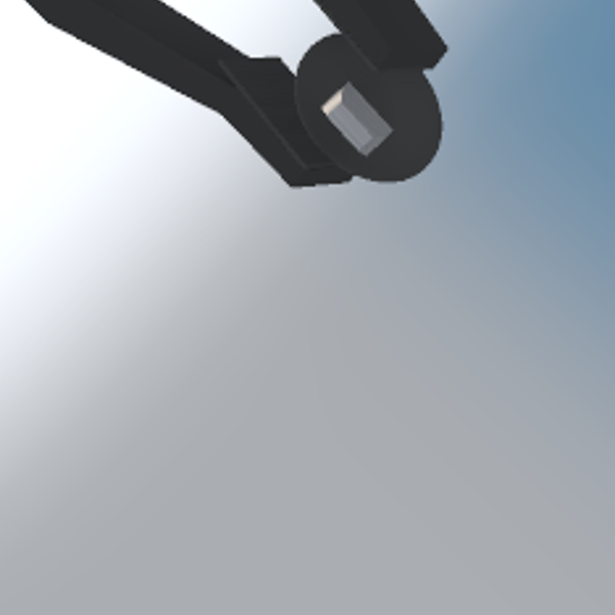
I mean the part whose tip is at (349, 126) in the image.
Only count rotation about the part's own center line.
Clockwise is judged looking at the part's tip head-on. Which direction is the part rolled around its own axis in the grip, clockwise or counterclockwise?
Clockwise
